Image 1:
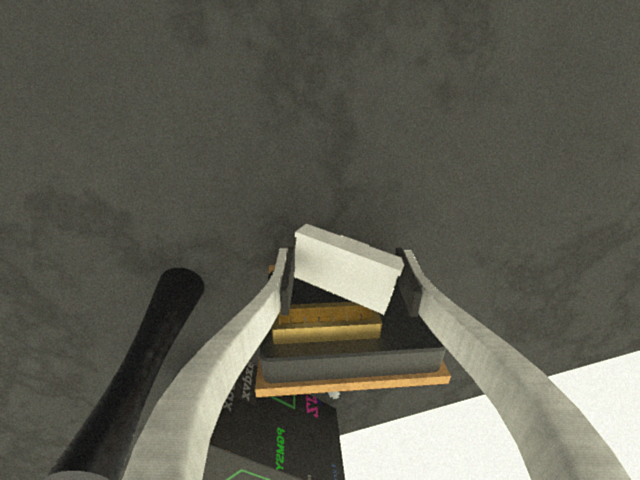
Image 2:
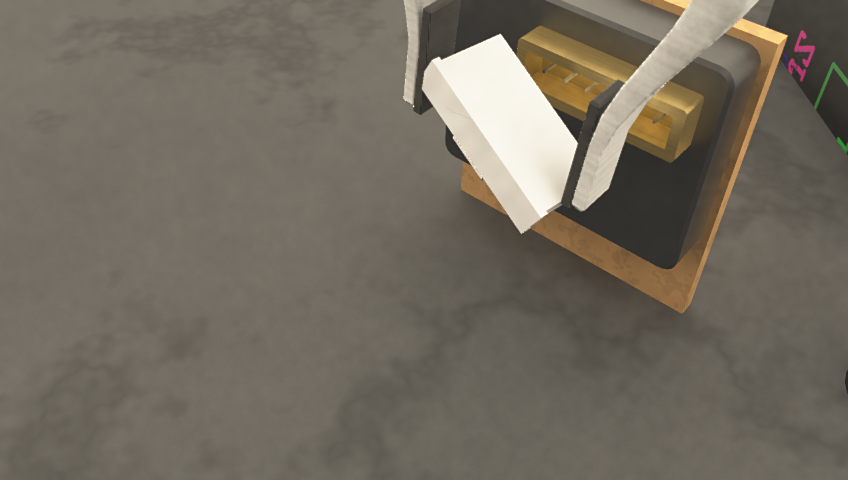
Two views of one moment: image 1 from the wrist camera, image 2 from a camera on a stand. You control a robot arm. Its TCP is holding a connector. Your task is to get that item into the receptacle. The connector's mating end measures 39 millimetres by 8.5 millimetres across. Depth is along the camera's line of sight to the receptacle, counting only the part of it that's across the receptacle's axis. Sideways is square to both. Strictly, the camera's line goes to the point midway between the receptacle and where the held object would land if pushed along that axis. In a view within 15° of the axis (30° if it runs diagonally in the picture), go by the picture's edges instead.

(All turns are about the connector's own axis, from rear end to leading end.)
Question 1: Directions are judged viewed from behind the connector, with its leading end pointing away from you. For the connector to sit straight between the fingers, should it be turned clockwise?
no
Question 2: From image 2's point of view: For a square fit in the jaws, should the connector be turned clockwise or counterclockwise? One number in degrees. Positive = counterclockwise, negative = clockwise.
+24
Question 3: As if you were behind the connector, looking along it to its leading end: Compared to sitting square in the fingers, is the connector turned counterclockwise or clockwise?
clockwise
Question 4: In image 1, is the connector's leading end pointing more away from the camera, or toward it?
away
